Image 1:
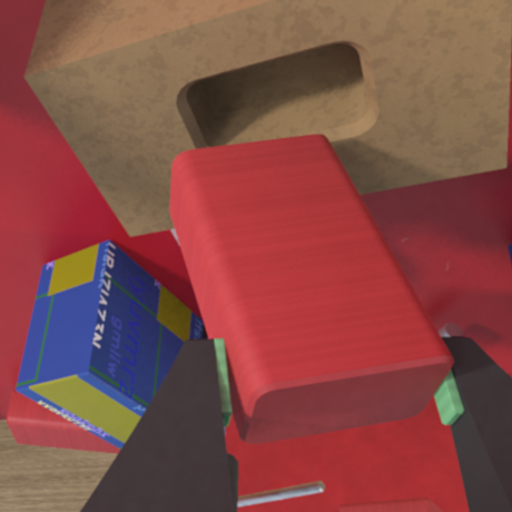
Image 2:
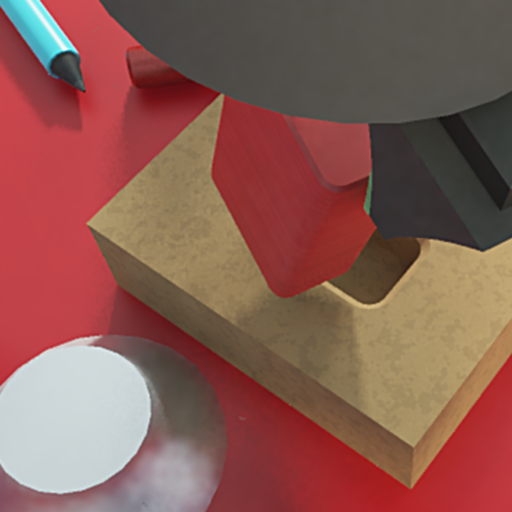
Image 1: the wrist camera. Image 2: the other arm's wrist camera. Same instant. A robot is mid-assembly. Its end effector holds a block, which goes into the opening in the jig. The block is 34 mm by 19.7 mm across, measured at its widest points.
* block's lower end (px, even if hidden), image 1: (246, 176)
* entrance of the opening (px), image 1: (276, 109)
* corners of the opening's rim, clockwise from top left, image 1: (179, 92), (357, 44), (371, 126), (210, 161)
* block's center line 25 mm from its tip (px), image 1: (282, 260)
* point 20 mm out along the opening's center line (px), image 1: (275, 180)
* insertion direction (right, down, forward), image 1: [0.12, -0.86, 0.51]
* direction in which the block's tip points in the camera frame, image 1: [-0.17, -0.78, 0.60]
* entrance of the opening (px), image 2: (338, 233)
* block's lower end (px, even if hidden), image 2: (281, 217)
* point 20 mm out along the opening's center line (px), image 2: (333, 181)
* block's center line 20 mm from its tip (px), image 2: (295, 180)
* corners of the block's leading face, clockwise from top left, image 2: (209, 168), (284, 139), (352, 266), (278, 299)
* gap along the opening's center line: 9.1 mm
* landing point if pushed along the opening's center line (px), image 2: (285, 240)
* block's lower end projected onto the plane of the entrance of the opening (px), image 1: (247, 146)

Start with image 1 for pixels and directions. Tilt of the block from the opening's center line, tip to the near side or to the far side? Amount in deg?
4° to the far side

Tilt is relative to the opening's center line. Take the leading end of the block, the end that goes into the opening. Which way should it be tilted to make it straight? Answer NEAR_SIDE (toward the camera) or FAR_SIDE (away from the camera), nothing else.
NEAR_SIDE

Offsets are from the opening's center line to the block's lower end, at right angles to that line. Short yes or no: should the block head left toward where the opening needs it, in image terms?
No

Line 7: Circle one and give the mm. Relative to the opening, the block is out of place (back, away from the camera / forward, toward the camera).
Back, away from the camera, 10.3 mm

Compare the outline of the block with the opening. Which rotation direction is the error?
Clockwise

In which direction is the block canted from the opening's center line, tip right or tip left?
left

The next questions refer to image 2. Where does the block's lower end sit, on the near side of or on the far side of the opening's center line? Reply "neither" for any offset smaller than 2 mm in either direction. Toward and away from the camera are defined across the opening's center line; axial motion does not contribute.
neither

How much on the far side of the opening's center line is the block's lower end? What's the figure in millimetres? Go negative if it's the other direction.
0.0
